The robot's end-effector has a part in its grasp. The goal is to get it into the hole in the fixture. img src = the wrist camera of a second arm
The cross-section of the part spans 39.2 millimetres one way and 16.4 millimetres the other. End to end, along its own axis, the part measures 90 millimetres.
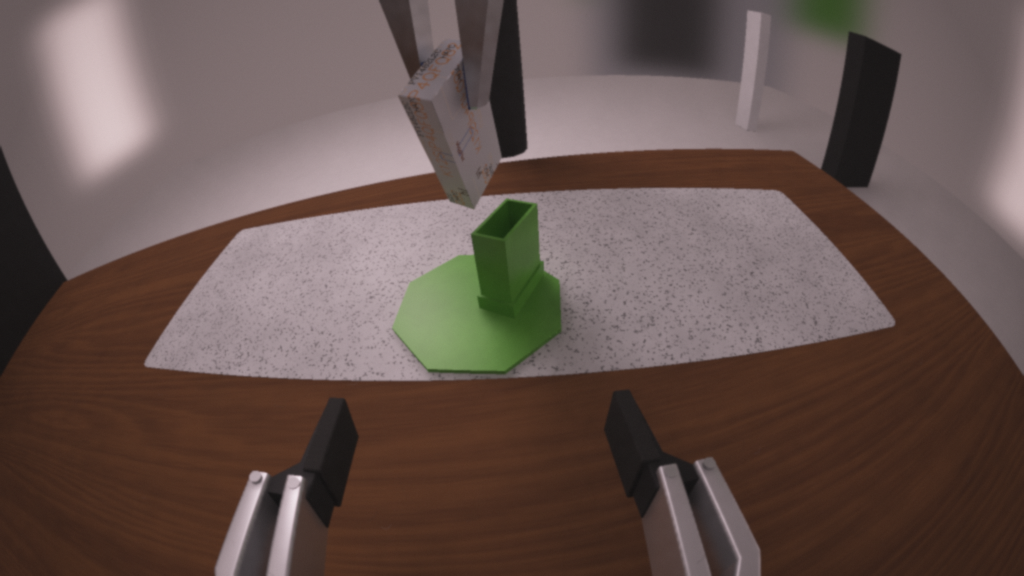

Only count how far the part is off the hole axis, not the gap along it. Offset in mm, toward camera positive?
-14.5 mm
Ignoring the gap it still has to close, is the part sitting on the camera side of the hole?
No
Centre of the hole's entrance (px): (505, 217)
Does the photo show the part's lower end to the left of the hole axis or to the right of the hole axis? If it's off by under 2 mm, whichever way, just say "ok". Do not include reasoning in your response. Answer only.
Left
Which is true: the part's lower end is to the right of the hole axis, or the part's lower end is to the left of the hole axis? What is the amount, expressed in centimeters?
Left, 1.47 cm
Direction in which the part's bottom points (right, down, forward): [0.10, 0.29, 0.95]
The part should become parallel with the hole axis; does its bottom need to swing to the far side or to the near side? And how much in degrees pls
Near side, 31°
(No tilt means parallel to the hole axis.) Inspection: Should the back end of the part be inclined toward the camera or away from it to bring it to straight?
The back end should be inclined 31° away from the camera.
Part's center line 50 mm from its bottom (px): (458, 125)
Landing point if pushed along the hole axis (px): (480, 209)
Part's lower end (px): (476, 179)
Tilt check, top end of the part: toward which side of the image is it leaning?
Left
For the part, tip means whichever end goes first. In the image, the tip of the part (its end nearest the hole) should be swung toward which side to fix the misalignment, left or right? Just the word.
left
